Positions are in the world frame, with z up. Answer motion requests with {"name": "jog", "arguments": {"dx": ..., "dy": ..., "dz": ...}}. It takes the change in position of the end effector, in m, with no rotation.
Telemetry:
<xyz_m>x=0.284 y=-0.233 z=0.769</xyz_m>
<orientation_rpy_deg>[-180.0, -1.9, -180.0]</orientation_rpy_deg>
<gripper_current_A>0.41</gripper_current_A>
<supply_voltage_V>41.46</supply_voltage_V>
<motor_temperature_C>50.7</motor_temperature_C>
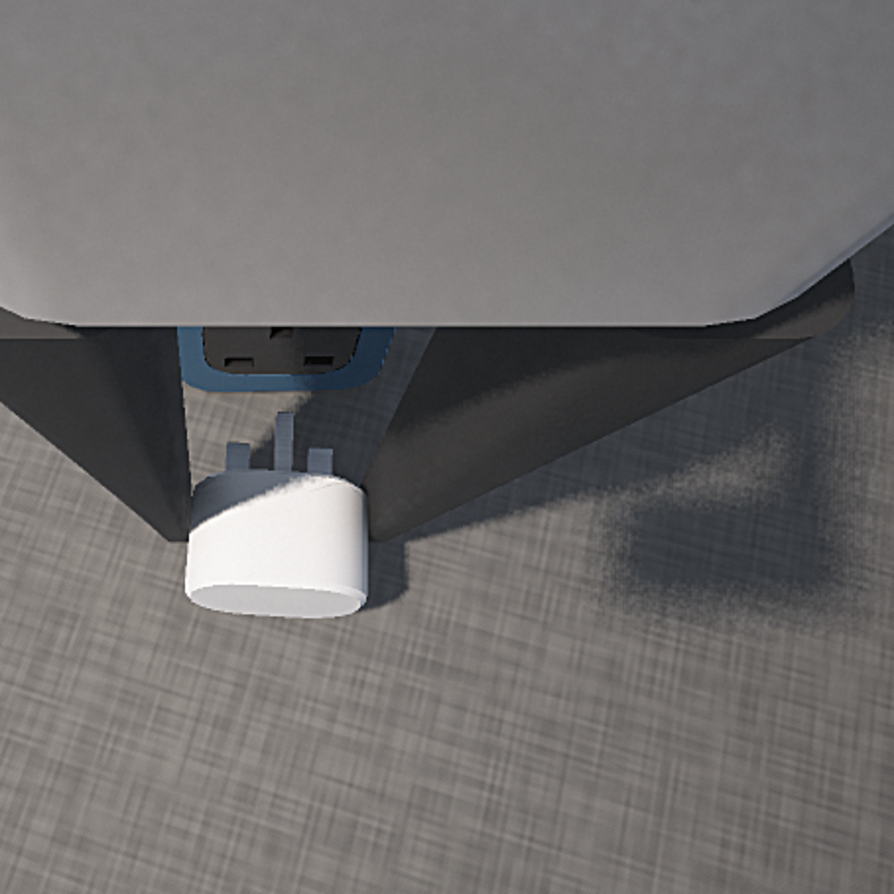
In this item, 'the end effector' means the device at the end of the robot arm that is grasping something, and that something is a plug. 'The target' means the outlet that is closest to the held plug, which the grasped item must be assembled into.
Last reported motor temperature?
50.7 C

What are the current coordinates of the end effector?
x=0.284 y=-0.233 z=0.769
